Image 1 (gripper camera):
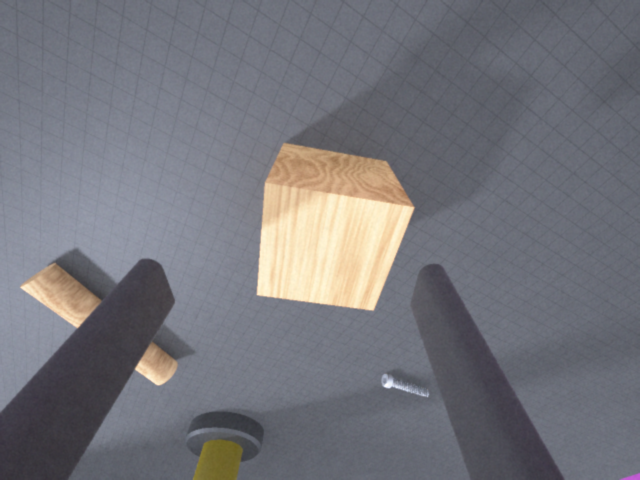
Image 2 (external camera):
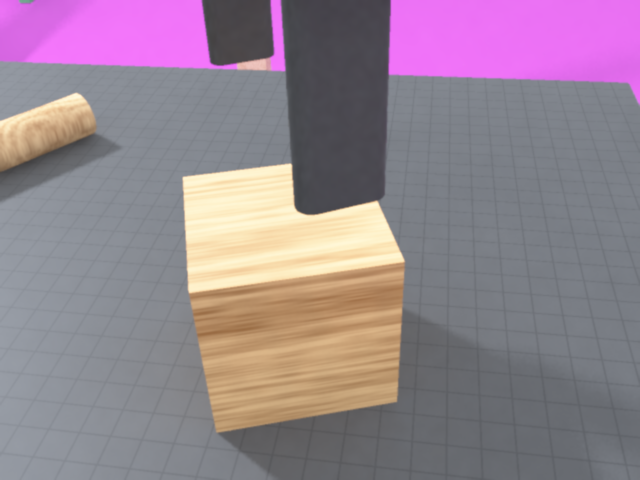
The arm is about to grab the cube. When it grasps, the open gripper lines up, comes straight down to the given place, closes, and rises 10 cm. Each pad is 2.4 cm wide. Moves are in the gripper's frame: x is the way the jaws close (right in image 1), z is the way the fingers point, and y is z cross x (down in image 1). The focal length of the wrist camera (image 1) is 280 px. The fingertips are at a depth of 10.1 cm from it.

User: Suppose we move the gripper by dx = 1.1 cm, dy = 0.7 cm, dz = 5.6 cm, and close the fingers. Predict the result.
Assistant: It's held firmly, and lifts cleanly.

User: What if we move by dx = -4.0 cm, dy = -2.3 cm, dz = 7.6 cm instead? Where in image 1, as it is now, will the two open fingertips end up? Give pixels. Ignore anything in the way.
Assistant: [149, 156] and [311, 159]

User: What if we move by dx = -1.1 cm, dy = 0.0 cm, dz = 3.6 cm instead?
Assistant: [181, 232] and [370, 235]

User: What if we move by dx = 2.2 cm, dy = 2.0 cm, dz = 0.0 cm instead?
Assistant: [238, 323] and [458, 327]

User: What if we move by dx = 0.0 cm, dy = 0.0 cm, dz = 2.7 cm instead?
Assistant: [198, 242] and [397, 246]

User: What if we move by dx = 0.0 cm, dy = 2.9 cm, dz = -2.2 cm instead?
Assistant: [164, 389] and [414, 394]

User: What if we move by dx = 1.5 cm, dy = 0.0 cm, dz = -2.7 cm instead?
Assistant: [179, 349] and [493, 355]

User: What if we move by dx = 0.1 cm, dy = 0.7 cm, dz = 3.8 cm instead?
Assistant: [212, 241] and [392, 245]

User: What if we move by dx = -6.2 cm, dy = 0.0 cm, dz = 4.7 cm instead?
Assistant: [88, 218] and [264, 221]
